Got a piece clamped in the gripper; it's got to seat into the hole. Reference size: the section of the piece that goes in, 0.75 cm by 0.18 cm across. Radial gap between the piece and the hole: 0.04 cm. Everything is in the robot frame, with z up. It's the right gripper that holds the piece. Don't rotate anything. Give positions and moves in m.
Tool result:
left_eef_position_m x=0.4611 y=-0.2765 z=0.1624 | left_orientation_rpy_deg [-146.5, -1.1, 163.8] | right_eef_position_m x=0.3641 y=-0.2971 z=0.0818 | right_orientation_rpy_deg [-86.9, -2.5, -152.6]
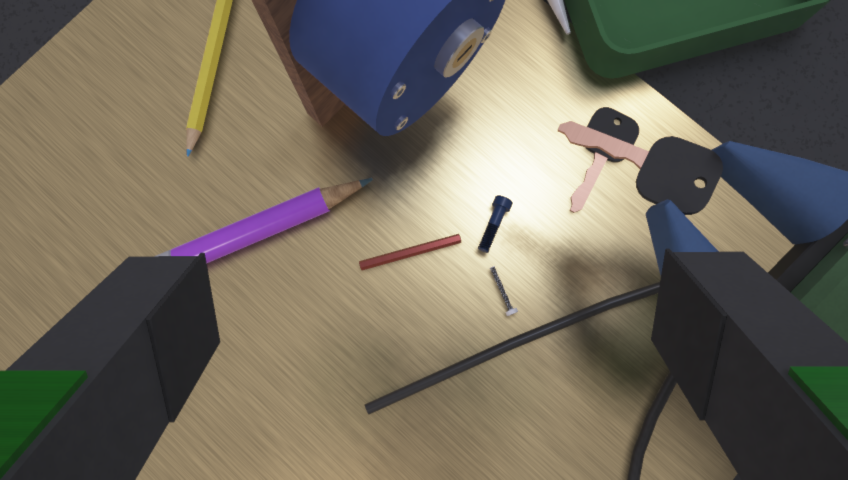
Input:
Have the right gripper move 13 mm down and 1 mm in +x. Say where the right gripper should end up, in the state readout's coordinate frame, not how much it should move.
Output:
x=0.3651 y=-0.2971 z=0.0688
